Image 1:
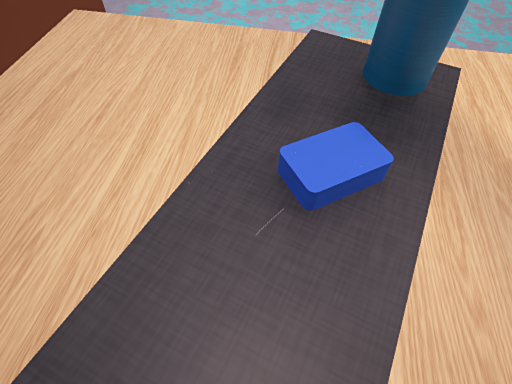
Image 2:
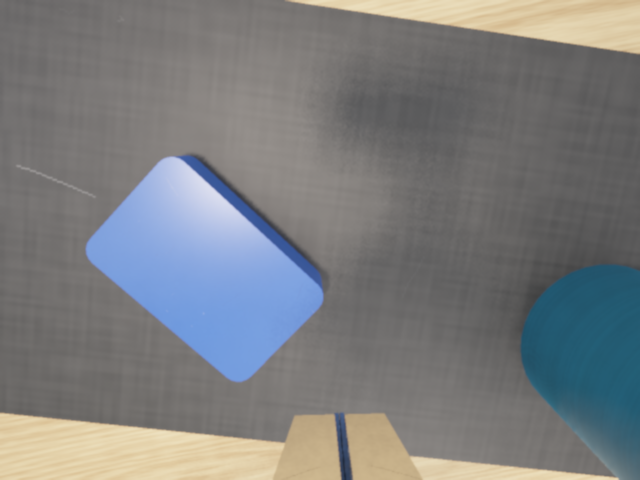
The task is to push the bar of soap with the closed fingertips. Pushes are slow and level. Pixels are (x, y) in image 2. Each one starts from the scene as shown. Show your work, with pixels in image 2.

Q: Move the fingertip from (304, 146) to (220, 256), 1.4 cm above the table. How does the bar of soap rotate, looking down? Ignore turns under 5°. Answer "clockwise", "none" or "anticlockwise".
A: Center of mass: (212, 266)
The line of the push goes through the center of mass.
That leaves almost no lever to turn it.
Answer: none

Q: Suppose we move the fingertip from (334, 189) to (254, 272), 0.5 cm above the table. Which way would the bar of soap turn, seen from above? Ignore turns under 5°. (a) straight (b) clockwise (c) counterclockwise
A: Center of mass: (212, 266)
Looking along the push, its line passes 1.6 cm left of the center of mass.
Pushing on the left turns it clockwise.
Answer: b

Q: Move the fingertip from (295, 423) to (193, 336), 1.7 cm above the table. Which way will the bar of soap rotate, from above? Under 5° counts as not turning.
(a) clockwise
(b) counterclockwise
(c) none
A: Center of mass: (212, 266)
Looking along the push, its line passes 2.9 cm left of the center of mass.
Pushing on the left turns it clockwise.
Answer: a

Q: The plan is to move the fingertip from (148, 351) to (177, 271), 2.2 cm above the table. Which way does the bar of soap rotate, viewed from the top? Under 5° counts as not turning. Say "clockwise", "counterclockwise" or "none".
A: Center of mass: (212, 266)
Looking along the push, its line passes 1.2 cm left of the center of mass.
Pushing on the left turns it clockwise.
Answer: clockwise

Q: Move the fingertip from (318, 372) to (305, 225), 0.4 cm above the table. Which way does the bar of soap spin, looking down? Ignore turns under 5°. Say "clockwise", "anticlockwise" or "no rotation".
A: Center of mass: (212, 266)
Looking along the push, its line passes 4.3 cm right of the center of mass.
Pushing on the right turns it counterclockwise.
Answer: anticlockwise

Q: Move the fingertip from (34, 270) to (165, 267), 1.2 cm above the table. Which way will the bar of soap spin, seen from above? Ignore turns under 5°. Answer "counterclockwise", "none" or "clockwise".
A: Center of mass: (212, 266)
The line of the push goes through the center of mass.
The fingertip meets that side 45° from head-on, so it slides along it, and the force ends up left of the center of mass.
That turns it clockwise.
Answer: clockwise

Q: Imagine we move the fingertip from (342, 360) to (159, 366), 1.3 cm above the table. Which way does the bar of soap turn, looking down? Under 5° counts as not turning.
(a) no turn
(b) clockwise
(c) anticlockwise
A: Center of mass: (212, 266)
Looking along the push, its line passes 4.7 cm left of the center of mass.
Pushing on the left turns it clockwise.
Answer: b

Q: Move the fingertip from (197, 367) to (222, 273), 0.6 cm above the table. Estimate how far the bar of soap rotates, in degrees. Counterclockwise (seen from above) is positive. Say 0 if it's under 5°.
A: Center of mass: (212, 266)
Looking along the push, its line passes 0.5 cm right of the center of mass.
Pushing on the right turns it counterclockwise.
Answer: 29
